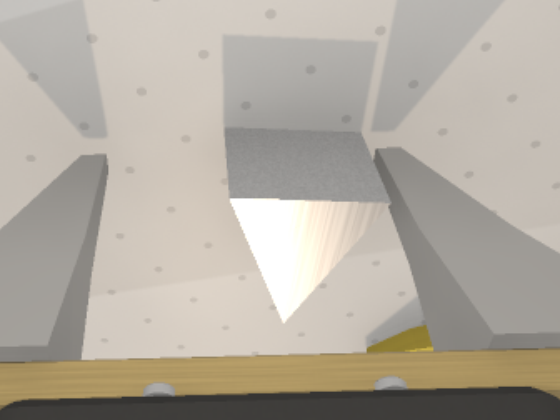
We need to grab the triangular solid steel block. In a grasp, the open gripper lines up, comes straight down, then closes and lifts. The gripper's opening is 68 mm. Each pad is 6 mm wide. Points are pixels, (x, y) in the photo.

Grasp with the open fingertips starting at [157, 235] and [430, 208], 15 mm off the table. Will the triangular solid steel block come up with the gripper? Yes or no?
Yes
